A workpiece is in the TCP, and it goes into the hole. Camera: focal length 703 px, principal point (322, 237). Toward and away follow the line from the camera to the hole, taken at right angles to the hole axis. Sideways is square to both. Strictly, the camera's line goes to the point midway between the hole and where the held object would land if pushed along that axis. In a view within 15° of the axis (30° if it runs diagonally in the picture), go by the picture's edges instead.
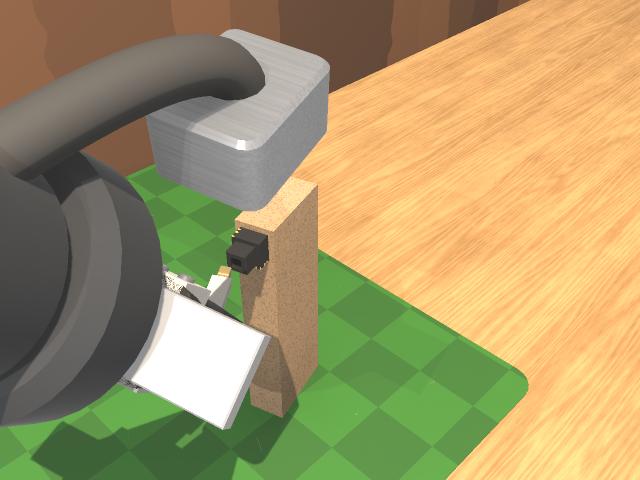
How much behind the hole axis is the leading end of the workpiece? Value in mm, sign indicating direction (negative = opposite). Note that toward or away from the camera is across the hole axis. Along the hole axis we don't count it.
3
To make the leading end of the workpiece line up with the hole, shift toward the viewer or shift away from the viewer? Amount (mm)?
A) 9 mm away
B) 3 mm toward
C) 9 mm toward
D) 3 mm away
B
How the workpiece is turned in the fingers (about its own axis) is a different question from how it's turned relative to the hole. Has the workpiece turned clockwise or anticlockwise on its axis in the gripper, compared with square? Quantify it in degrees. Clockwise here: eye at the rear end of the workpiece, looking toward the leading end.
Hard to tell from this view: probably between 9.0 degrees clockwise and 24.0 degrees anticlockwise. A closer look or another angle would help.
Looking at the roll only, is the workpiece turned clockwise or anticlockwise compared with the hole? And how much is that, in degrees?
Hard to tell from this view: somewhere between 18.0 degrees clockwise and 15.0 degrees anticlockwise. I'd look again from closer, or from another side.
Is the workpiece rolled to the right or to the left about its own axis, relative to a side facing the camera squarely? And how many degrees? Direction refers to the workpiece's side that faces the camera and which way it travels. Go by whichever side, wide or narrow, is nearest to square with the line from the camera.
Can't tell exactly from this view: somewhere between 41.0 degrees left and 8.0 degrees left. A closer look or another angle would help.
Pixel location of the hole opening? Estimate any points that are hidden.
(236, 263)
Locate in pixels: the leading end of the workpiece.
(225, 270)
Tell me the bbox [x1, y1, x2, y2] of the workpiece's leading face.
[220, 265, 231, 275]
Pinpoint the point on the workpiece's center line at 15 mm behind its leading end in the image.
(217, 294)
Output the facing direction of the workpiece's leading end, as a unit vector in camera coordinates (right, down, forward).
[0.13, -0.60, 0.79]
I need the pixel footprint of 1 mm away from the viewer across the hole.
1.5
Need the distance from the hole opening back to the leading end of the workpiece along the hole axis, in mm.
4 mm
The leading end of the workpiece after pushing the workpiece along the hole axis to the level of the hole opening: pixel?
(231, 264)
